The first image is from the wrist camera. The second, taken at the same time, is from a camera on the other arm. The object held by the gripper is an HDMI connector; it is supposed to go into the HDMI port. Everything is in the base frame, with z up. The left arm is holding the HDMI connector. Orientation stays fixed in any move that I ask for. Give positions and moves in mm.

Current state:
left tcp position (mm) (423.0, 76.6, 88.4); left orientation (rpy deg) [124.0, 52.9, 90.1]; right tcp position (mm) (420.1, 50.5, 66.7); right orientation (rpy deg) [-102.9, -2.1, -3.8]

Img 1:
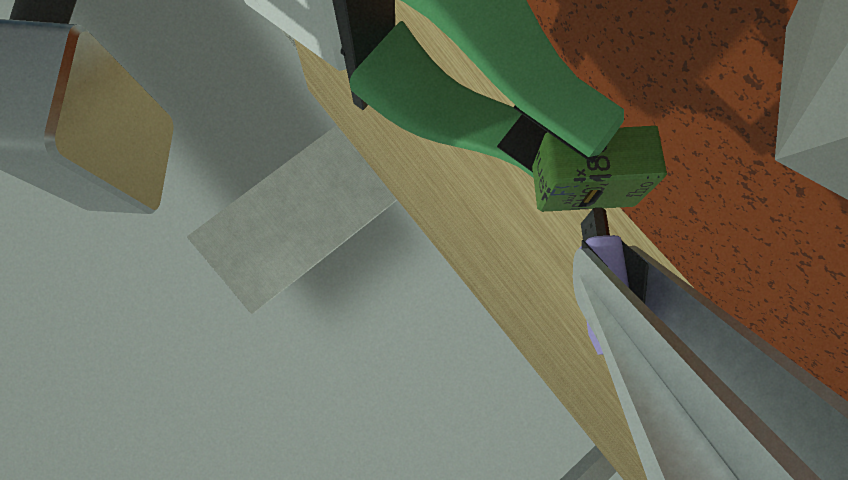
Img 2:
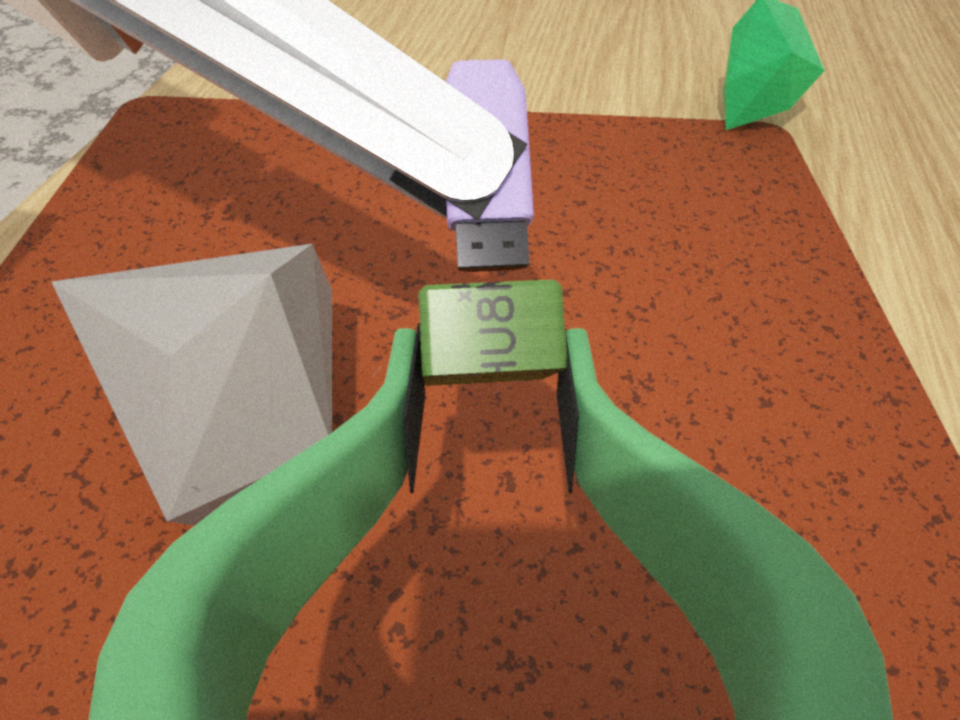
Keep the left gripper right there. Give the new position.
(423.0, 76.6, 88.4)
